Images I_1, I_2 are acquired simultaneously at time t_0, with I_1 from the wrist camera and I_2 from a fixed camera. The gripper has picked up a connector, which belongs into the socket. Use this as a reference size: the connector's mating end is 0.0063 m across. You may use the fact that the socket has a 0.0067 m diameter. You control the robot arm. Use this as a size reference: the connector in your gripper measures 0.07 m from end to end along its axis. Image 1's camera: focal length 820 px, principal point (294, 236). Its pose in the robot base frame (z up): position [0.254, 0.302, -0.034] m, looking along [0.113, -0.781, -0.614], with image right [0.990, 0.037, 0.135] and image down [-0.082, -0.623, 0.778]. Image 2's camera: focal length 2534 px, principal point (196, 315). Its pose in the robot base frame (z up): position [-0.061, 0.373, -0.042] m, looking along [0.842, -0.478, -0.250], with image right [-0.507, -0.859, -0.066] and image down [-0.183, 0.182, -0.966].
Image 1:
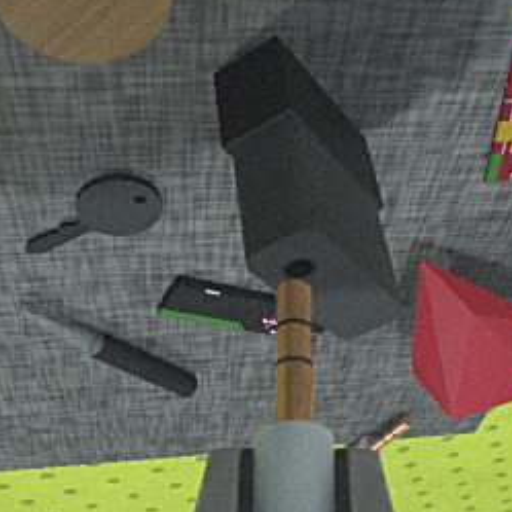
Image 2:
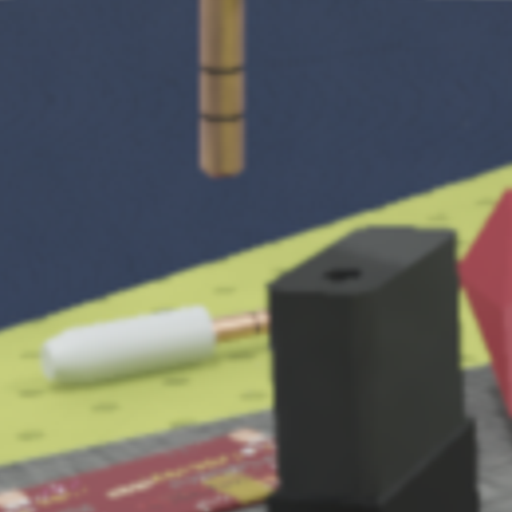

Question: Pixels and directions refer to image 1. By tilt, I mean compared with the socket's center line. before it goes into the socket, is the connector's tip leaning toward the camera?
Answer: no
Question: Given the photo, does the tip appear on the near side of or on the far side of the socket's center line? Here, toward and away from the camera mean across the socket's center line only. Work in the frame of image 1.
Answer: Near side
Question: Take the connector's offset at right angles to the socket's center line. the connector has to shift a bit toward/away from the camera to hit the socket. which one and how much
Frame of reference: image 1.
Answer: away, 24.9 mm
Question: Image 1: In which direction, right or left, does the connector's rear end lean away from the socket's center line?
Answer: Left
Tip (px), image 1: (294, 286)
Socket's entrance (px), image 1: (299, 268)
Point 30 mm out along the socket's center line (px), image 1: (320, 388)
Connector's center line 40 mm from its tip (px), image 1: (294, 499)
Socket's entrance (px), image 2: (342, 274)
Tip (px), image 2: (222, 172)
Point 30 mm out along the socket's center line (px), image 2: (332, 92)
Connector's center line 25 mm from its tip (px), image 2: (221, 14)
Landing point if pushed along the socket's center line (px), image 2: (231, 307)
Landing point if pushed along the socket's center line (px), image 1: (279, 198)
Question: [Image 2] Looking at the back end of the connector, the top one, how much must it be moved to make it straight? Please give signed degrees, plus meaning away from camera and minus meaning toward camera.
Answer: +7°
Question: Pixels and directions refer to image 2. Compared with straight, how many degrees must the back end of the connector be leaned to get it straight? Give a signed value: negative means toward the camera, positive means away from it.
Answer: +7°
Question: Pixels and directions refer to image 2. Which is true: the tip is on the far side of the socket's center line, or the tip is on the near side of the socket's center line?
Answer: Near side
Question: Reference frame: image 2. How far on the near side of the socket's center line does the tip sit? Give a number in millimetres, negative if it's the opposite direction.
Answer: 17.2
